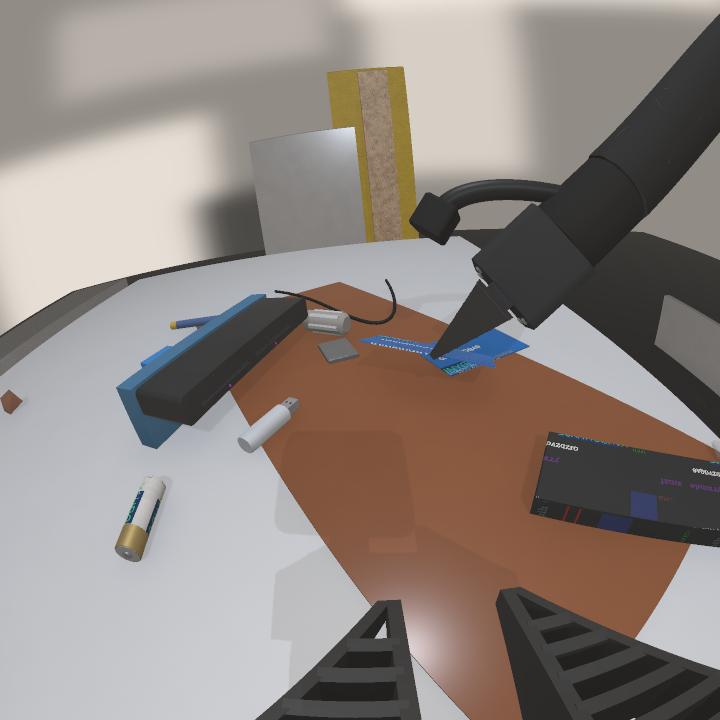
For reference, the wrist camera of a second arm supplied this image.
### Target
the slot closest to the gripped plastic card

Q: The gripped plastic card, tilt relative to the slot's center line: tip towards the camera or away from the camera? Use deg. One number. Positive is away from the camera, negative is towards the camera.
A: -2

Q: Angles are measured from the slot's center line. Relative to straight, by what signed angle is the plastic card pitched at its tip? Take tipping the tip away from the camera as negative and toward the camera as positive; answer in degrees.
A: +2°

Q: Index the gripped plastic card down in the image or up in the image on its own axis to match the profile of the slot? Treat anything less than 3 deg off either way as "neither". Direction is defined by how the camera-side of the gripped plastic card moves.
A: Down

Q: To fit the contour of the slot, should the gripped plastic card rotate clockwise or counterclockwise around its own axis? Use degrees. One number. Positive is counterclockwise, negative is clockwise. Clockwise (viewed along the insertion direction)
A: 21

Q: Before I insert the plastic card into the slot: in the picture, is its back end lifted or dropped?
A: Dropped
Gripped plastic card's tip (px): x=370, y=337
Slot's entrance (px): x=274, y=338
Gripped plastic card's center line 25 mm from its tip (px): x=405, y=344
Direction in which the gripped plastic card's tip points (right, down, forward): [-0.94, -0.19, 0.28]
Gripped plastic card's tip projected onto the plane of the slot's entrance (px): x=274, y=334
